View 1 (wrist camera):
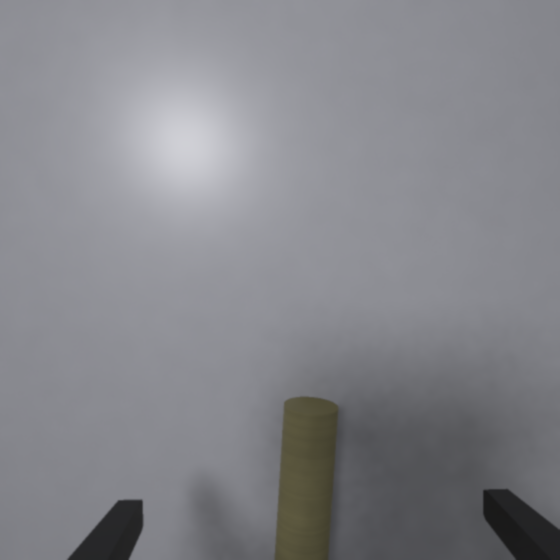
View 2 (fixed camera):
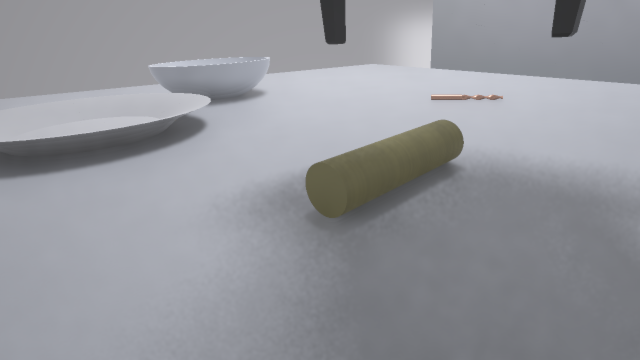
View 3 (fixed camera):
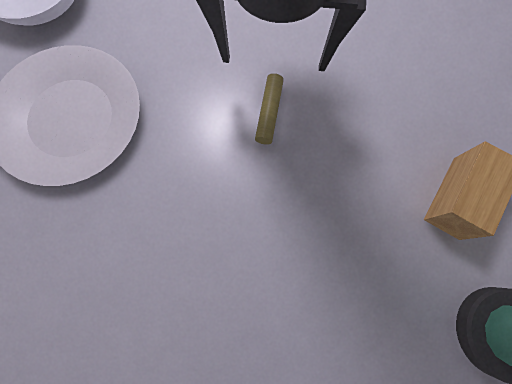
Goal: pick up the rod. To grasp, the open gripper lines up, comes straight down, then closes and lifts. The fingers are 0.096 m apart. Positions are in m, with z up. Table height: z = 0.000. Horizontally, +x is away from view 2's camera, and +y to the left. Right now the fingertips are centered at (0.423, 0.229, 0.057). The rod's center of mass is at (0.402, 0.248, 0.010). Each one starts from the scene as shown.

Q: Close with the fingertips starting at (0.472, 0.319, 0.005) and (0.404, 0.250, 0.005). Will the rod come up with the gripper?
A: No.

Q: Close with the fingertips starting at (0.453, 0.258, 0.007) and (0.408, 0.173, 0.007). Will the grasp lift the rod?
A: No.

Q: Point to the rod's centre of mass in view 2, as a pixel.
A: (393, 161)

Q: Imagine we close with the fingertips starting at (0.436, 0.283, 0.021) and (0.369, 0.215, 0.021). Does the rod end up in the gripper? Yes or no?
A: No

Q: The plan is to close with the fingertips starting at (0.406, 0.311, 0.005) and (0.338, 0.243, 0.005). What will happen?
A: It's held firmly, and lifts cleanly.

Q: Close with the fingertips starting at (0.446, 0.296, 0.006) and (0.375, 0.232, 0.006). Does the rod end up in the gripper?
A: Yes.

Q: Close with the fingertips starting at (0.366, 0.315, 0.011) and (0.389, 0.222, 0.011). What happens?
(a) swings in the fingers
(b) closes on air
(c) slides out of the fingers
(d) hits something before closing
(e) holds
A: c

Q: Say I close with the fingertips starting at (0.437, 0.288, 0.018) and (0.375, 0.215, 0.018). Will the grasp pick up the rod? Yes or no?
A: No

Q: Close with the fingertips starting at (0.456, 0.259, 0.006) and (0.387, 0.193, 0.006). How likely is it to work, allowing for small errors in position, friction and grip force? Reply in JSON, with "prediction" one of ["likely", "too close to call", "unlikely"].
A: {"prediction": "likely"}

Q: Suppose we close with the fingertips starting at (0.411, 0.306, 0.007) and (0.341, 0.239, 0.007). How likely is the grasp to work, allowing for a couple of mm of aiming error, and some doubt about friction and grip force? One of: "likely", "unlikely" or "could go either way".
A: likely

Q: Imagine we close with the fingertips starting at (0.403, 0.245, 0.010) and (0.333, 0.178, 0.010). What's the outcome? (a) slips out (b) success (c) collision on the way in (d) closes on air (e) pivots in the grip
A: c
